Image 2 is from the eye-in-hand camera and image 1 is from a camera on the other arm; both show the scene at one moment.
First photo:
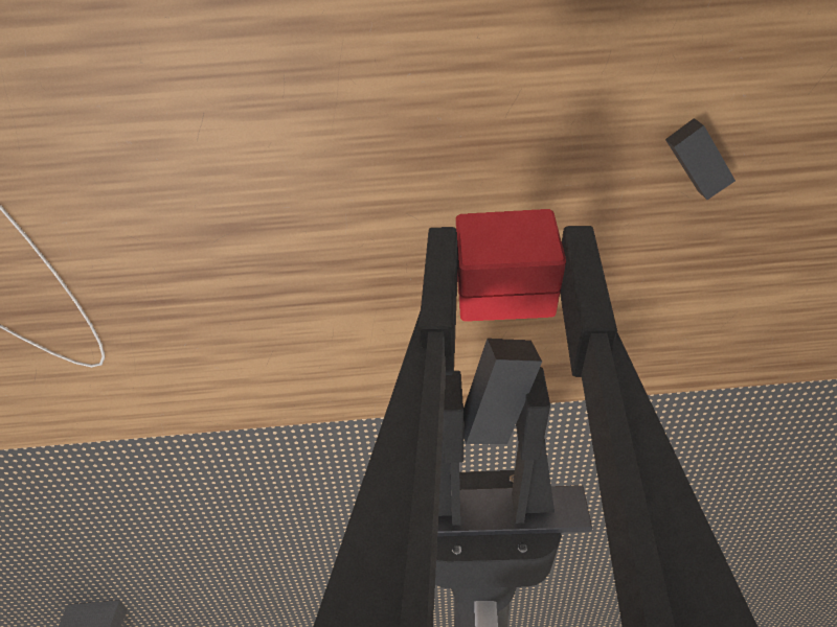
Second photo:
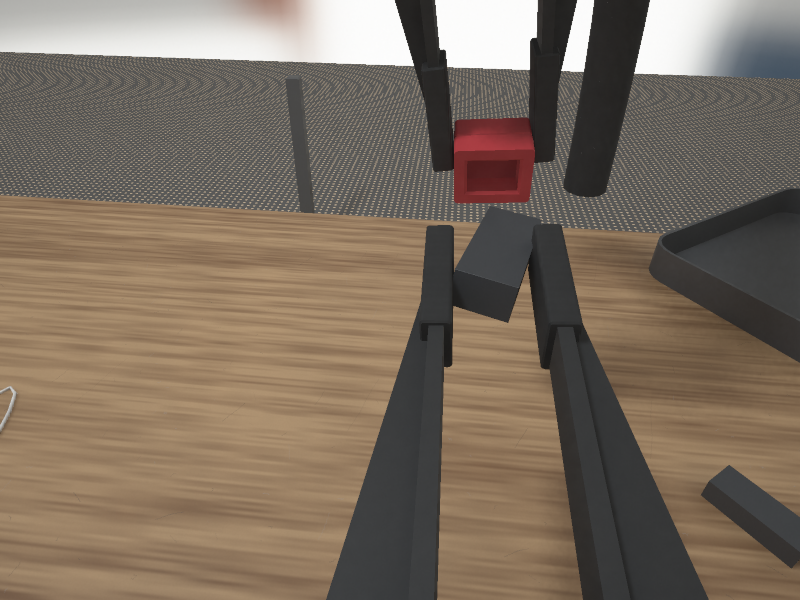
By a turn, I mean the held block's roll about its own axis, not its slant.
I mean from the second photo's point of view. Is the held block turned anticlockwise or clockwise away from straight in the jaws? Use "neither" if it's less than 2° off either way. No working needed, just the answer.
Clockwise
